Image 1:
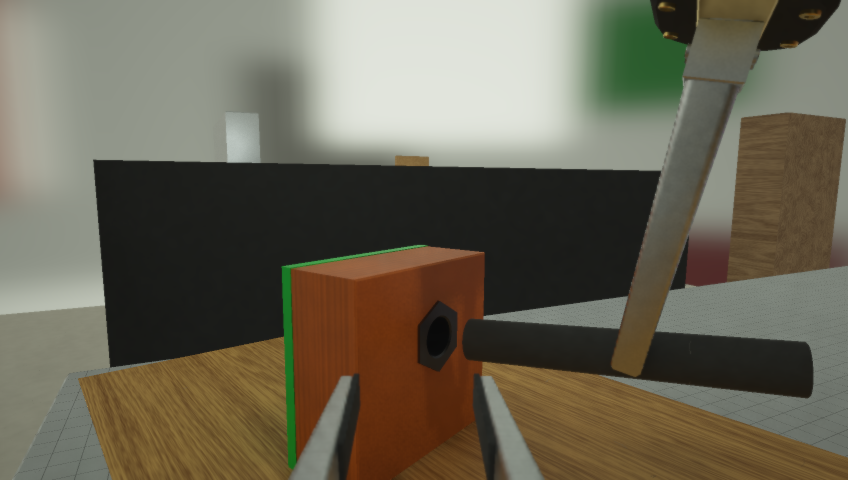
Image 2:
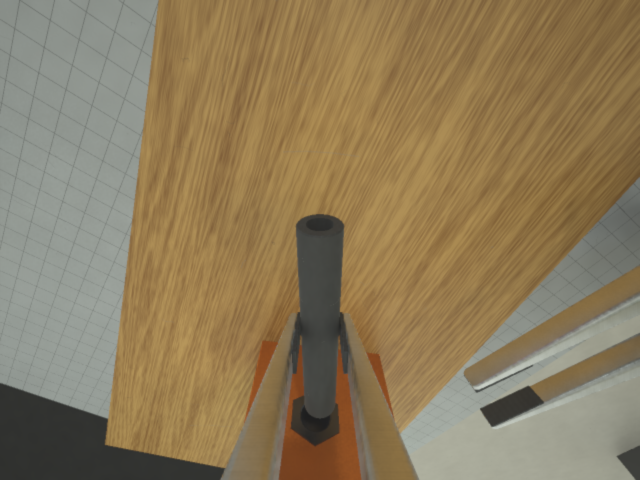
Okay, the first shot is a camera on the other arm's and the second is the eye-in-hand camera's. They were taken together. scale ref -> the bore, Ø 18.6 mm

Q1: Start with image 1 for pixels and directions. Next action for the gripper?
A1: Swing the grasped pipe's back end 7° toward the bottom of the picture and 8° to the near side, pivoting on its tip. Shift the grasped pipe 2.1 mm toward the bottom of the picture and 0.7 mm to the far side. Then guide it straight in.
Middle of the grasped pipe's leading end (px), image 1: [470, 339]
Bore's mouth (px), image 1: [439, 336]
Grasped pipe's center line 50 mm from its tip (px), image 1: [587, 349]
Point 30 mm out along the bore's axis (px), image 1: [496, 350]
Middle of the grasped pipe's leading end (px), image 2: [320, 402]
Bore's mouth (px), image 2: [315, 415]
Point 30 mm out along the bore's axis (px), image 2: [323, 384]
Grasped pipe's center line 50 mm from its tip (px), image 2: [320, 346]
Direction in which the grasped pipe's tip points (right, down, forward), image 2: [0.00, 0.85, 0.52]
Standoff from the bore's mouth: 16.8 mm
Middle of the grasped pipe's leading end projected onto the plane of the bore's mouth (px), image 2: [315, 418]
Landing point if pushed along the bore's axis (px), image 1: [439, 332]
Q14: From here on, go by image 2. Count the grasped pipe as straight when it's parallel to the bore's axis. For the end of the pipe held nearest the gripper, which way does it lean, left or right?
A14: left
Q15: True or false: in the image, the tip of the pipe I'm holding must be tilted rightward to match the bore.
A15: False
